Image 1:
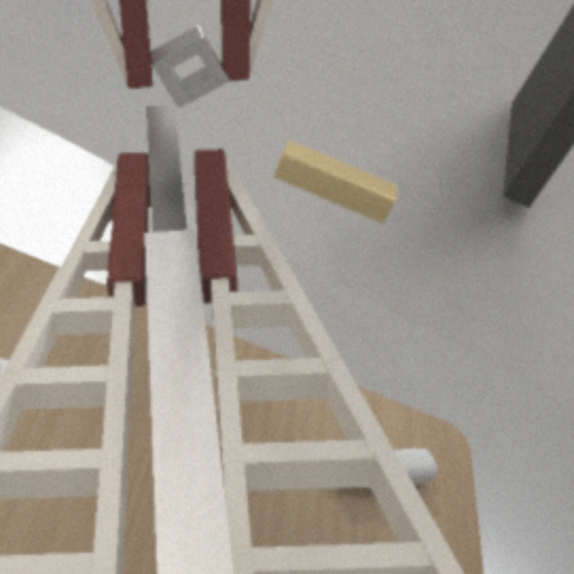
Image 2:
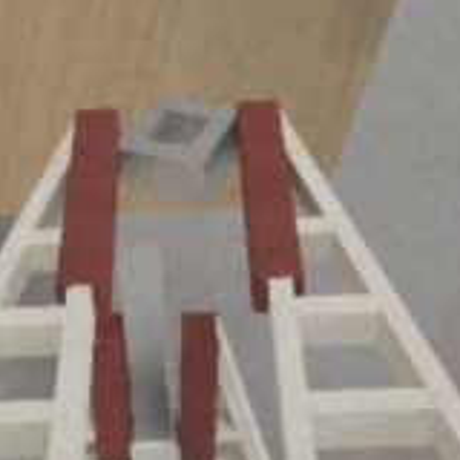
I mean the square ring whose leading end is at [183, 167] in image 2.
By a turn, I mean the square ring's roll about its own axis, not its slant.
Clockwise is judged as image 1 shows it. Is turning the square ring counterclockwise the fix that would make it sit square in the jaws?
No

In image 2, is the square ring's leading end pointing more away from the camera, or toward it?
Away
